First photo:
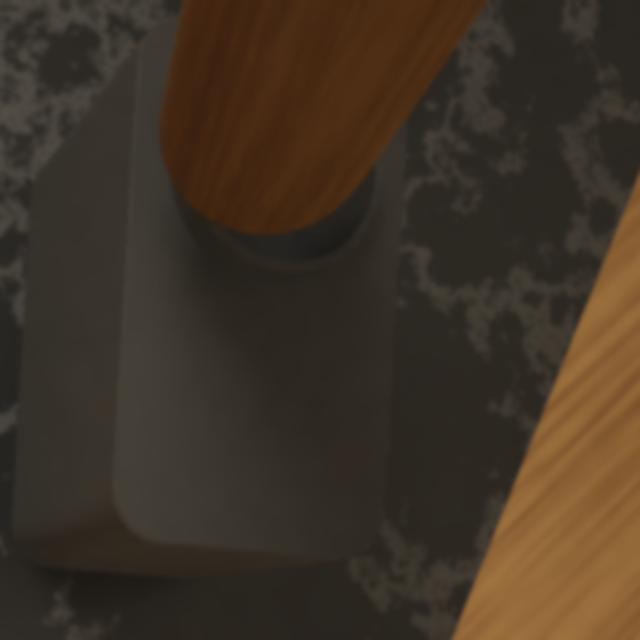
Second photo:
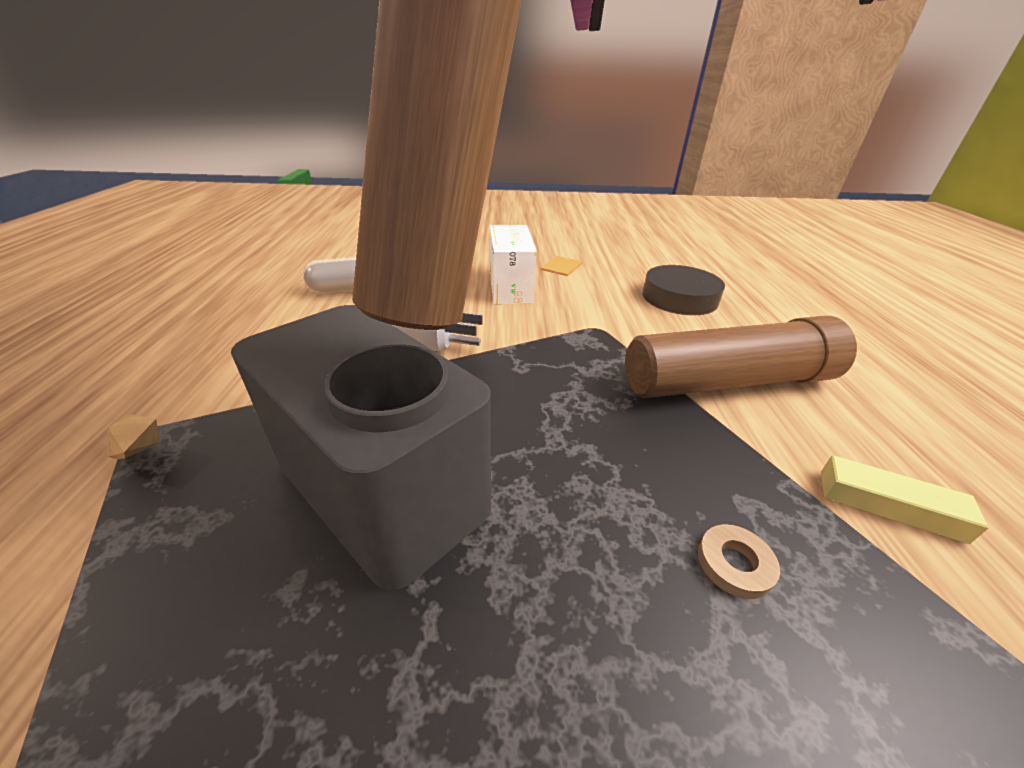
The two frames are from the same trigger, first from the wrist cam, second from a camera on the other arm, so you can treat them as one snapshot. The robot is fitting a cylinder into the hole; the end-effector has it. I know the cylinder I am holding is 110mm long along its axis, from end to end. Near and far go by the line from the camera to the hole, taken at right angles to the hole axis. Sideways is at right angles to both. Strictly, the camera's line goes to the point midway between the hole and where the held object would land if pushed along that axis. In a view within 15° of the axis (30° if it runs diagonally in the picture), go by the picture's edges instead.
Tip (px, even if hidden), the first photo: (265, 130)
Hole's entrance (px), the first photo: (287, 160)
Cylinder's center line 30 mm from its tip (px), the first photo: (313, 20)
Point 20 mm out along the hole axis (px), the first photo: (361, 102)
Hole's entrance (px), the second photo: (387, 375)
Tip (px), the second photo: (408, 314)
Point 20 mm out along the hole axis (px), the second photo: (376, 313)
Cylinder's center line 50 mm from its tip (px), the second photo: (435, 122)
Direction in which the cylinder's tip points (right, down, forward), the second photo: [-0.22, 0.91, 0.36]
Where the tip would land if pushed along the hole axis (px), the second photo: (413, 355)
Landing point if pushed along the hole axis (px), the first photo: (219, 170)
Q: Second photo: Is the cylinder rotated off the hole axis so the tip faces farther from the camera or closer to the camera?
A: Closer
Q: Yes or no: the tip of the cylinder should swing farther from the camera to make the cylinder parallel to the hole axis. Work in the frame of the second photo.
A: Yes
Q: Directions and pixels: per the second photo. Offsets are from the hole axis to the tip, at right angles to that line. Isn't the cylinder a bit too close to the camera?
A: No
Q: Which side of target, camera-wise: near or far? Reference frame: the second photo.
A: Far.
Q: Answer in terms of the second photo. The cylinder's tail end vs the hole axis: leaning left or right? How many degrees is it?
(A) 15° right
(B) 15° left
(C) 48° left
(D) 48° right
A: A
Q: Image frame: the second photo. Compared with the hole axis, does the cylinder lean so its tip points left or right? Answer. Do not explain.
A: Left
